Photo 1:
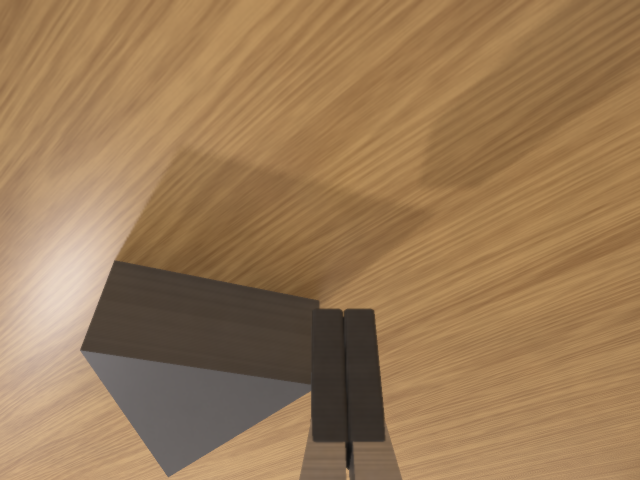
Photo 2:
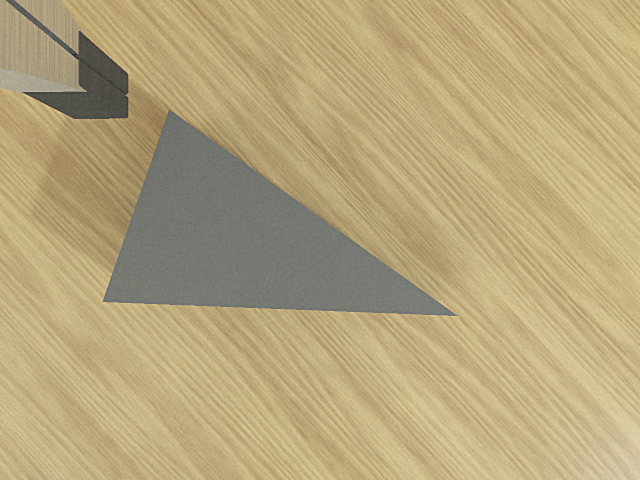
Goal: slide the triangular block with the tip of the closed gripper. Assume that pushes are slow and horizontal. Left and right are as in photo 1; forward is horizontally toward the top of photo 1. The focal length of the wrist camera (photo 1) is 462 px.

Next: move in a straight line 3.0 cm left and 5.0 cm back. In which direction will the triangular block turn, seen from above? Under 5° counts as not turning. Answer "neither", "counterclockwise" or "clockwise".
clockwise

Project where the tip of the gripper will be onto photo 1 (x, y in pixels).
[251, 401]

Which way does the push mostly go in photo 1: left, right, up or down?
left
